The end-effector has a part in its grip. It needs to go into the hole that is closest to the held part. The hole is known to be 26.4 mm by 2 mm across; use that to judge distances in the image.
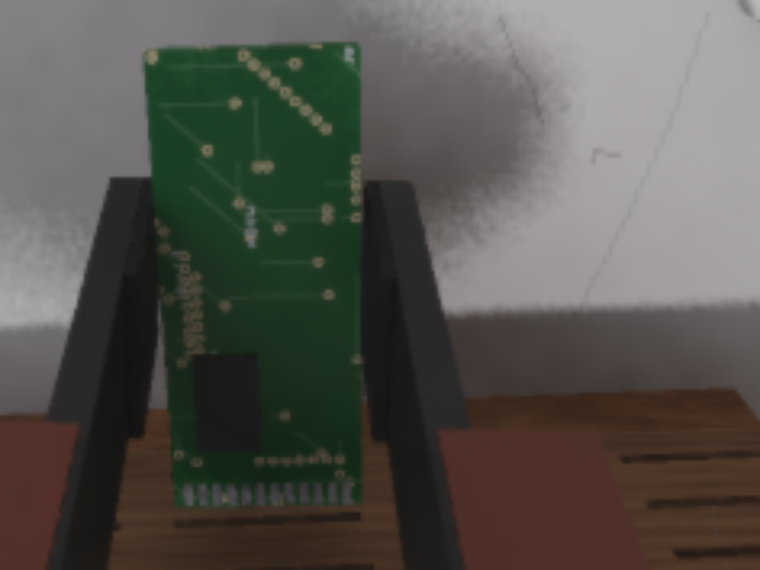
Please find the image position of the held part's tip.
(268, 503)

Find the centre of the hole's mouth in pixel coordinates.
(267, 520)

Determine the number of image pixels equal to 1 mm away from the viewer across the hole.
4.5

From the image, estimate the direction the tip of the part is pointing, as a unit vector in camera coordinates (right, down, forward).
[0.04, 0.92, 0.39]

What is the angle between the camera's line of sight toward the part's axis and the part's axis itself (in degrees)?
52.2

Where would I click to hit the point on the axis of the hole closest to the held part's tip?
(267, 503)

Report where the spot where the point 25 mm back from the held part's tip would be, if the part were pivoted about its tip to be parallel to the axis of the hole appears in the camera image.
(270, 347)

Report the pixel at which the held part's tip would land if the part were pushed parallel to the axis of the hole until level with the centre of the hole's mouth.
(268, 519)

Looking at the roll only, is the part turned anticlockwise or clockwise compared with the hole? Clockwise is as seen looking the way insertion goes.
clockwise

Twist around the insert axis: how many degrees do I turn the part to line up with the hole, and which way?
5.4°, counterclockwise

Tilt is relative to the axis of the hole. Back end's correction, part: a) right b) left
a

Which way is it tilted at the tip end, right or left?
right

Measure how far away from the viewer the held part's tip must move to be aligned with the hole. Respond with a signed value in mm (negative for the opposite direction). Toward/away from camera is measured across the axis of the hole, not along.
-0.1

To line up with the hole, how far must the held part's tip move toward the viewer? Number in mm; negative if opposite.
0.1

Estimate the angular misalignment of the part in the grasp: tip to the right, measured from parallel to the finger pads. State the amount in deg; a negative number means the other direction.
2.5
